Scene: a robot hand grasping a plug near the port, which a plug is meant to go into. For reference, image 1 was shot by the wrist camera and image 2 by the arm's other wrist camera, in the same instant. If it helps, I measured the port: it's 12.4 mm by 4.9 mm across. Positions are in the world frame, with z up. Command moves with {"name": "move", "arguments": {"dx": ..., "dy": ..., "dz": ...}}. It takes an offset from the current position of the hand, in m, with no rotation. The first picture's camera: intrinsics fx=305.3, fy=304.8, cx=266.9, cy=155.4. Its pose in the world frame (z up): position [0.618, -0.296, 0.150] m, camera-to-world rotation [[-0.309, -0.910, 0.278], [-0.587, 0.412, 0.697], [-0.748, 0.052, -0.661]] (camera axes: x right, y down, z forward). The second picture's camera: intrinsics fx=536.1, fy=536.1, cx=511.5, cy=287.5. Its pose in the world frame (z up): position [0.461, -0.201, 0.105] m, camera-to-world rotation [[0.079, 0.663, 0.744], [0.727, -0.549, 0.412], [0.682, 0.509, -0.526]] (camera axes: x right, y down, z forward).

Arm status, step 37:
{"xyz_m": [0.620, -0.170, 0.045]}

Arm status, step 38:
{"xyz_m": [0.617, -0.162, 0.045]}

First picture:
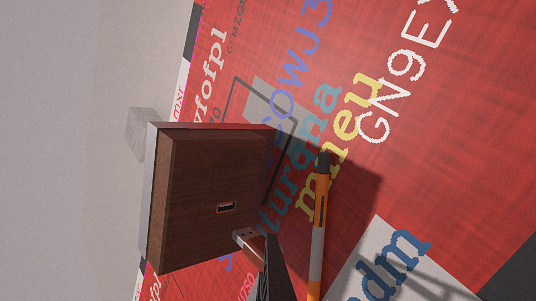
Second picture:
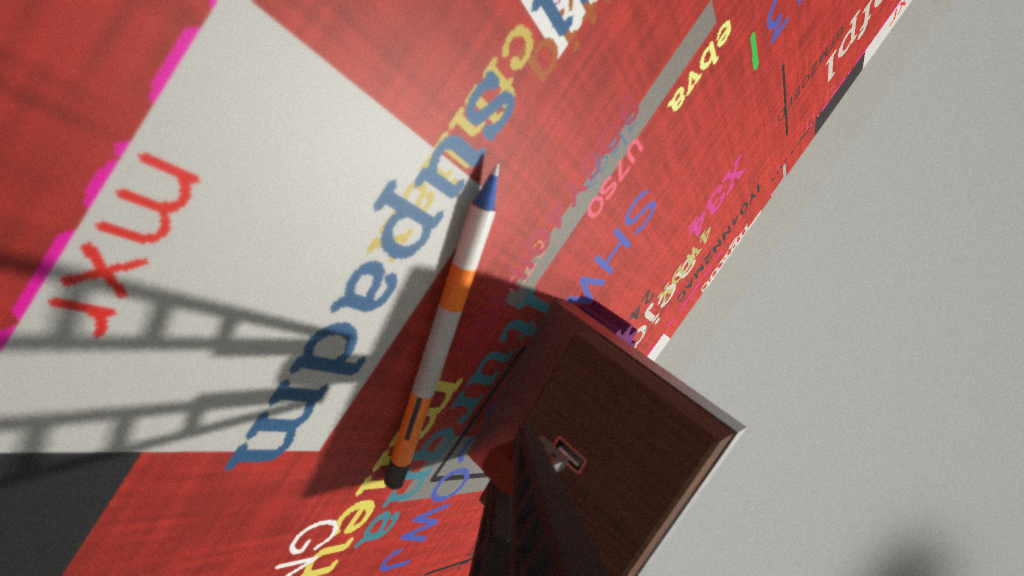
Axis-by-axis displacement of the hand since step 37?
[-0.003, 0.008, 0.000]
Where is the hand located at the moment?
[0.617, -0.162, 0.045]
